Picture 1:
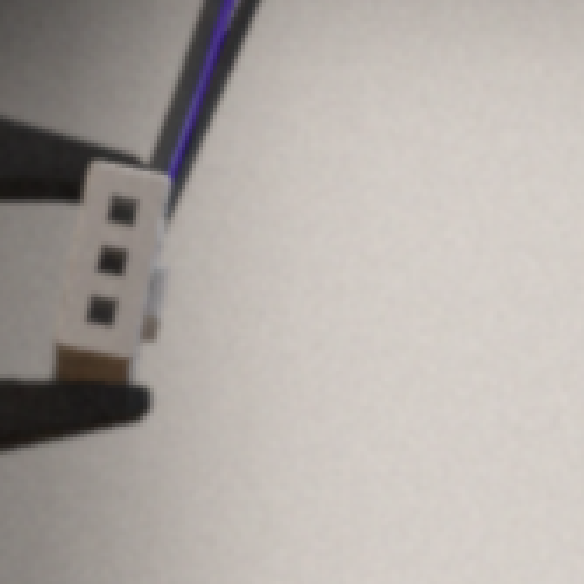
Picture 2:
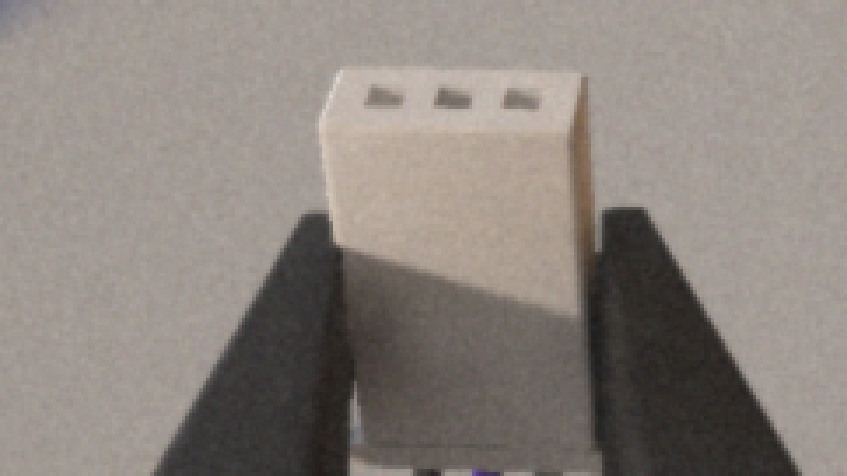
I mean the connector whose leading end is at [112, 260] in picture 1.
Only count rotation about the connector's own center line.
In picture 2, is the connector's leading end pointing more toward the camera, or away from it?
toward

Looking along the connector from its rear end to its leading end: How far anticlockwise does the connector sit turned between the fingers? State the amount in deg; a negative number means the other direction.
9

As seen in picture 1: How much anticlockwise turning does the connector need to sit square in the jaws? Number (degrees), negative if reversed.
9

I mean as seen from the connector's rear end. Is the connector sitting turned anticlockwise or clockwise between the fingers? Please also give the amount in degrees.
anticlockwise, 9°
